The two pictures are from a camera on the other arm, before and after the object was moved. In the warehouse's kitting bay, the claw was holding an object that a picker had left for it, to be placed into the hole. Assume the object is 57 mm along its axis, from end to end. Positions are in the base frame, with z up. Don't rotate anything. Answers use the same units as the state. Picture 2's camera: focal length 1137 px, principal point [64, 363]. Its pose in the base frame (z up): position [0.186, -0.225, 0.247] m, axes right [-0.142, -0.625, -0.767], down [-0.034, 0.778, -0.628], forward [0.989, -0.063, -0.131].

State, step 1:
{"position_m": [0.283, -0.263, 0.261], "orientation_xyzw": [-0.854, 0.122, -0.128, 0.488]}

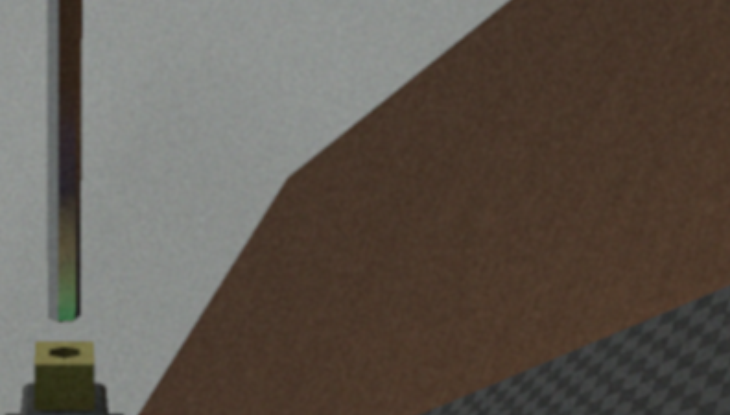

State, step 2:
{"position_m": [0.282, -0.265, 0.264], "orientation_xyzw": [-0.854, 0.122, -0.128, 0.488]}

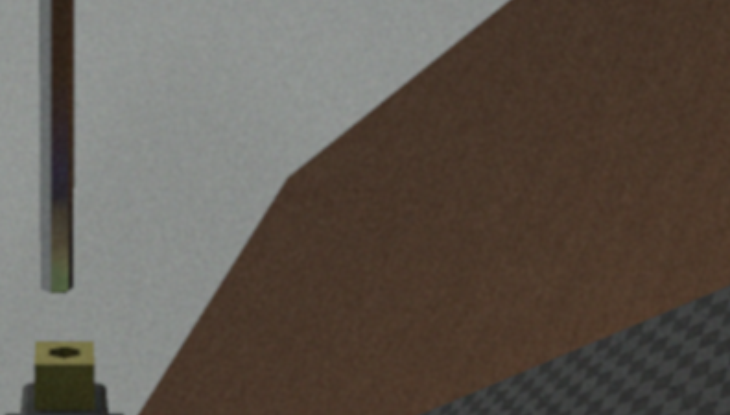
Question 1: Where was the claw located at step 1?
[0.283, -0.263, 0.261]
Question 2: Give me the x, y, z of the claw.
[0.282, -0.265, 0.264]
